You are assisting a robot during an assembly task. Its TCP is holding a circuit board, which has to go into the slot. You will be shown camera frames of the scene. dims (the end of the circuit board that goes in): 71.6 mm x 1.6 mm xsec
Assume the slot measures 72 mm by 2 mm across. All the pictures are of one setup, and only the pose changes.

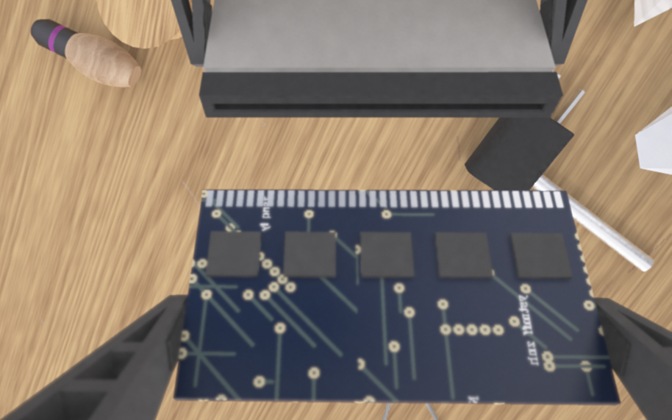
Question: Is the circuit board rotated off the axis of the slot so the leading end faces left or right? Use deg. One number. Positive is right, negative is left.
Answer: 0
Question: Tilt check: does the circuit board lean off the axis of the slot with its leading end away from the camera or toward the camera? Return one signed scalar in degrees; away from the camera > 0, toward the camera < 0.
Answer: 0
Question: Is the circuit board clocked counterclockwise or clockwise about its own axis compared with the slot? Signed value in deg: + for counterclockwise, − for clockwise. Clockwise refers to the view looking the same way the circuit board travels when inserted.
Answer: 0
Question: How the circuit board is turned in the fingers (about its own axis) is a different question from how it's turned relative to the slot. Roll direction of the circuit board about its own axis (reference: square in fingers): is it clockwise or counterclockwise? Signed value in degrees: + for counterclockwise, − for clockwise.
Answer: 0
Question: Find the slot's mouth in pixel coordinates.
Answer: (378, 108)
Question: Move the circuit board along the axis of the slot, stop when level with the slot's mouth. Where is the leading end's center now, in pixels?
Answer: (378, 108)
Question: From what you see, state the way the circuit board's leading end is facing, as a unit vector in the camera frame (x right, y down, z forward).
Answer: [0.01, -0.87, 0.49]
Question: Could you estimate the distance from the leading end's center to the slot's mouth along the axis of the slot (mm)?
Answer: 21.3

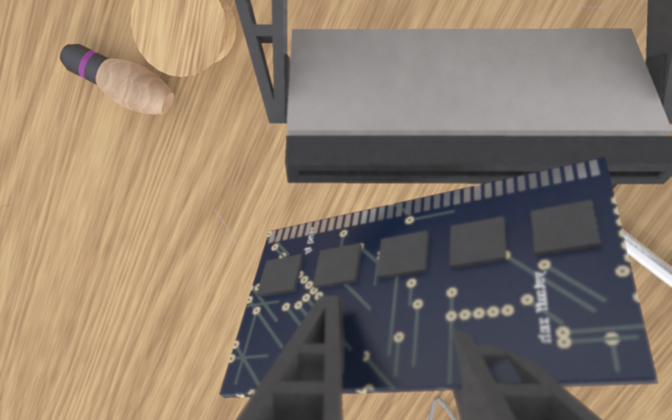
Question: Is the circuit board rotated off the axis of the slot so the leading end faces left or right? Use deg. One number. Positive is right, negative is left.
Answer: 7
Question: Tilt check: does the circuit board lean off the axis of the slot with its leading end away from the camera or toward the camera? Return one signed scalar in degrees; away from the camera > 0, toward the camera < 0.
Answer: 12
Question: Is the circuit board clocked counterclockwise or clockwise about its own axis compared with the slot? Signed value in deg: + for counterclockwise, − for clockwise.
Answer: 30
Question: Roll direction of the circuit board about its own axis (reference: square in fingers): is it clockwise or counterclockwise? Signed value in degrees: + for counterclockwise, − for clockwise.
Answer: 29
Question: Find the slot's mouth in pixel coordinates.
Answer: (479, 174)
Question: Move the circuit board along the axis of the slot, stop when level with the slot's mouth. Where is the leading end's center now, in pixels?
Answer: (410, 187)
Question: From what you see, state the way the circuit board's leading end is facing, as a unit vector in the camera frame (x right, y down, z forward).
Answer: [0.18, -0.76, 0.63]
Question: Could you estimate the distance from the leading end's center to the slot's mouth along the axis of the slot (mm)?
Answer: 3.5

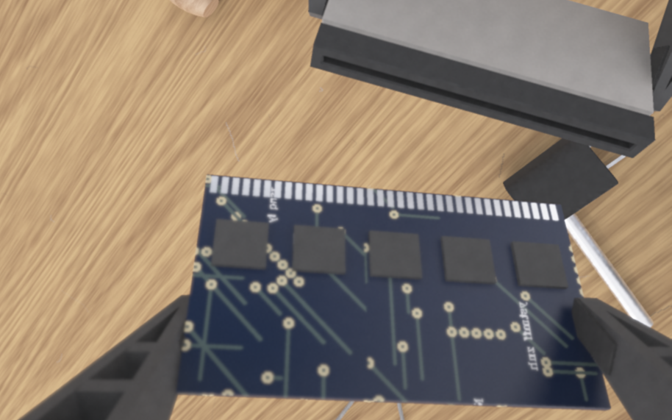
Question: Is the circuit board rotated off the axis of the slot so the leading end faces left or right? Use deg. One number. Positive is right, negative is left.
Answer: -14
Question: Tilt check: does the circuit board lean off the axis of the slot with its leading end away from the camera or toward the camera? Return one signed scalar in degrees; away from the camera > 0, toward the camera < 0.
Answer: 0
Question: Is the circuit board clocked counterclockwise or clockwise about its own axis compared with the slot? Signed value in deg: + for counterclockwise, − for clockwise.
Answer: -1
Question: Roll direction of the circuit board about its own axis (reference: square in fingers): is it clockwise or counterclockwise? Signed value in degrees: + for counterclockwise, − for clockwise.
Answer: -9
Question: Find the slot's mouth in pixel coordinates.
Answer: (477, 103)
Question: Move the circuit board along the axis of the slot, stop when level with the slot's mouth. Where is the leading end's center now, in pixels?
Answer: (413, 84)
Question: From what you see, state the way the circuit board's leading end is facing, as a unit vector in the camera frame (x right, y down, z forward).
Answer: [0.01, -0.87, 0.49]
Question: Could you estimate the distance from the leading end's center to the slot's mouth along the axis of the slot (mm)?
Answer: 28.6

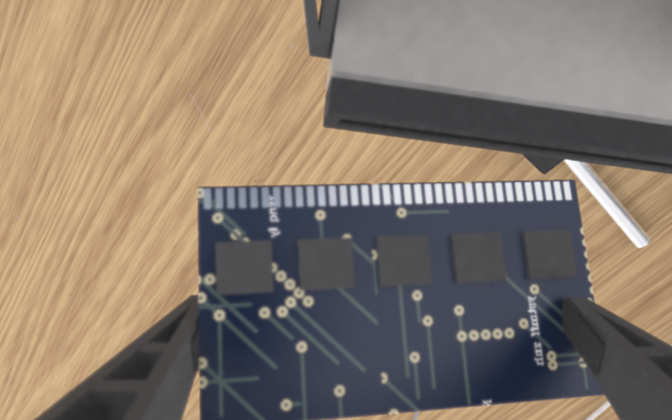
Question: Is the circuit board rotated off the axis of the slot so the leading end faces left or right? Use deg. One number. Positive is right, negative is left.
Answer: -7
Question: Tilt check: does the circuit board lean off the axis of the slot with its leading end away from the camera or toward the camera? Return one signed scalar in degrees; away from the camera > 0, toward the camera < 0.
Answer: -6
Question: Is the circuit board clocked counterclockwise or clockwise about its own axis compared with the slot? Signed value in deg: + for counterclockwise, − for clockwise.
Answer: -1
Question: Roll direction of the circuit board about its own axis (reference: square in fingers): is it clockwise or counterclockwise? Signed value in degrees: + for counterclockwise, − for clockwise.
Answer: -9
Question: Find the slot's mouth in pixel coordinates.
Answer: (522, 146)
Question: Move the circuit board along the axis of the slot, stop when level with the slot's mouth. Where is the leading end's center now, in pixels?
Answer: (398, 132)
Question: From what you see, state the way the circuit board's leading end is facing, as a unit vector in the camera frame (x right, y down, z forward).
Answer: [-0.06, -0.98, 0.20]
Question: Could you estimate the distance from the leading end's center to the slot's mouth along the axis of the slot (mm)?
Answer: 10.4

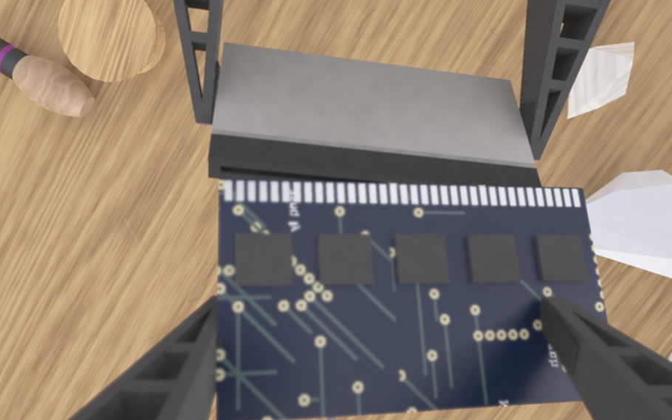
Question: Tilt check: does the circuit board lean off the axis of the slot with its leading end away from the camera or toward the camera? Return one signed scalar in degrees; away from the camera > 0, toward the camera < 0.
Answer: -18
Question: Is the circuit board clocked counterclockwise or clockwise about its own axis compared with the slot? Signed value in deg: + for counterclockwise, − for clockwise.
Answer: -1
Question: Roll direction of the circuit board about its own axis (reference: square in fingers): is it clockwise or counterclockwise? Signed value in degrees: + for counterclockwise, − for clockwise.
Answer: -12
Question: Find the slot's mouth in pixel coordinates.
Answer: (379, 185)
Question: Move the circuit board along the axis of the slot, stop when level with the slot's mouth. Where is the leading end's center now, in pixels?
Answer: (405, 133)
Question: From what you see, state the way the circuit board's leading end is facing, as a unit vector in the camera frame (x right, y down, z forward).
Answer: [-0.04, -0.96, 0.27]
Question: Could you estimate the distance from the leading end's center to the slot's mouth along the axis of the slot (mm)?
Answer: 12.6

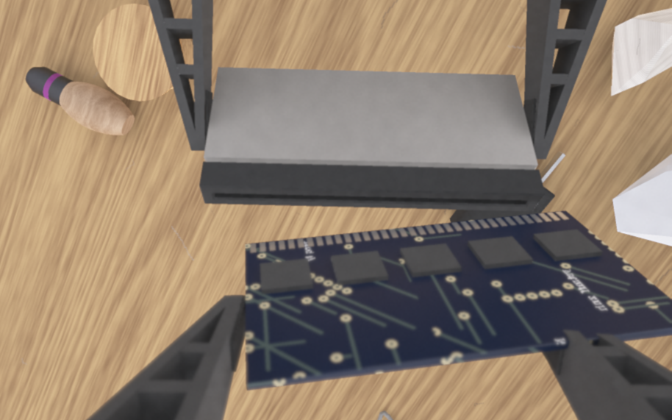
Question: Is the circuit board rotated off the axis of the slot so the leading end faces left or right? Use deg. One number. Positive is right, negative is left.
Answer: -12
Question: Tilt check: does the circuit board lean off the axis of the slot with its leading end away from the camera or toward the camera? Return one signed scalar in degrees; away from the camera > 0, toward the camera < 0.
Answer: 30
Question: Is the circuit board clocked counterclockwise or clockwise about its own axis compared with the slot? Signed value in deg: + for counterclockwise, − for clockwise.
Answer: 2
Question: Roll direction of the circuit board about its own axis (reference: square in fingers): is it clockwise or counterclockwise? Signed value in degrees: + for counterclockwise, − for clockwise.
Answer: 2
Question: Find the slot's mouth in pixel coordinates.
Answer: (371, 200)
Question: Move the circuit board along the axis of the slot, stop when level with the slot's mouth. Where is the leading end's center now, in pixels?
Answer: (406, 197)
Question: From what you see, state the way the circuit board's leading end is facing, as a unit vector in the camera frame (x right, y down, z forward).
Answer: [-0.13, -0.45, 0.89]
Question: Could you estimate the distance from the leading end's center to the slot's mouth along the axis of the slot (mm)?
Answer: 8.2

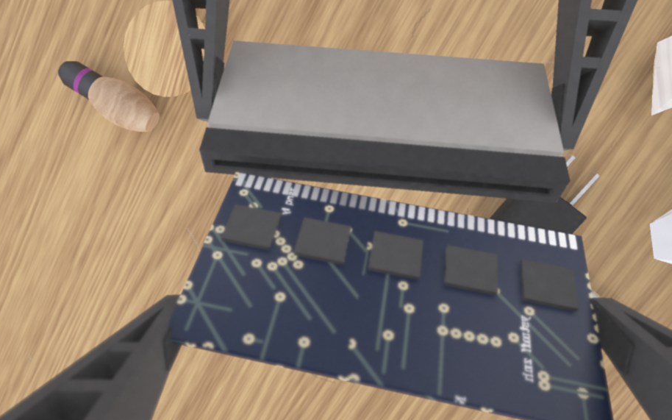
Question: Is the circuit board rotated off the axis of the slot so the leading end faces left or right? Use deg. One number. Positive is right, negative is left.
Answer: 5
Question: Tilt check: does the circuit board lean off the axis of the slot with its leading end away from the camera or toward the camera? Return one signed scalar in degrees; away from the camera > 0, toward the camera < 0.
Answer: 7
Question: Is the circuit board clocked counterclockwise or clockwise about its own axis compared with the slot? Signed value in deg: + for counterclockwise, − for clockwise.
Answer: -2
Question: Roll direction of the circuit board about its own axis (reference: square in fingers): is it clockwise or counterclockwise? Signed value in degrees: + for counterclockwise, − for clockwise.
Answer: -4
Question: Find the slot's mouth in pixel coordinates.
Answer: (379, 177)
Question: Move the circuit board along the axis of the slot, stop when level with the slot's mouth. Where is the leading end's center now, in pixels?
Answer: (403, 181)
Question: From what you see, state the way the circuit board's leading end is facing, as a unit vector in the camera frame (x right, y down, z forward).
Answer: [0.20, -0.72, 0.66]
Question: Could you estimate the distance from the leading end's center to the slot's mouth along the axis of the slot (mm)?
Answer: 6.3
